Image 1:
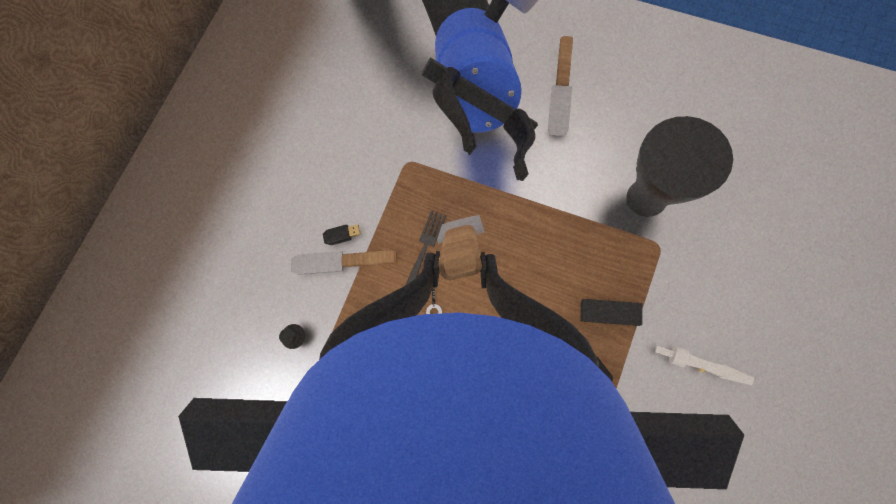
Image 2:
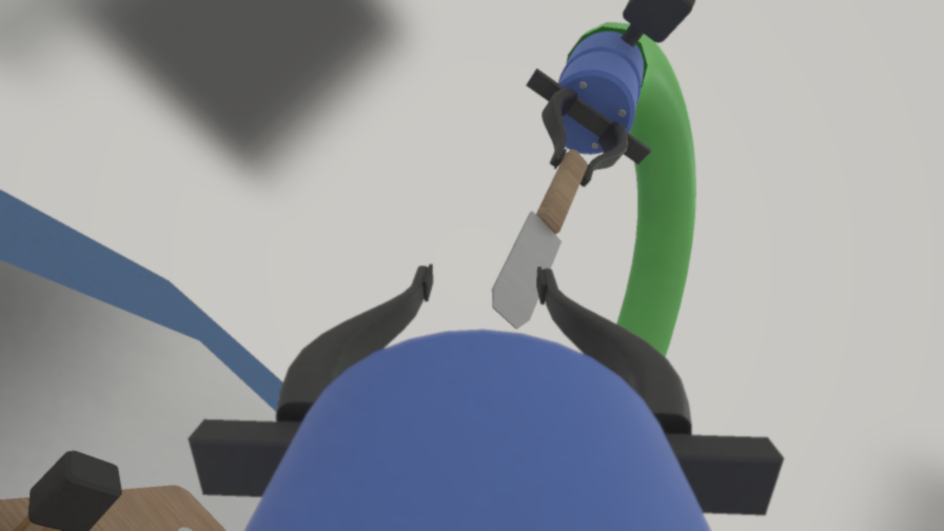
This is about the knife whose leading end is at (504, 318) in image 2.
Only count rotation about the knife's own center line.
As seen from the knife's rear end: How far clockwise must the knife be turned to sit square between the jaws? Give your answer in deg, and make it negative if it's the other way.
15
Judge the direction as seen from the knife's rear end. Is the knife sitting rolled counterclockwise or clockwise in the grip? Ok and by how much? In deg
counterclockwise, 15 degrees
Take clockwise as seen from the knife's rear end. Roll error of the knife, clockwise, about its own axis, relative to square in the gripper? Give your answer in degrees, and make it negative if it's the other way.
-15
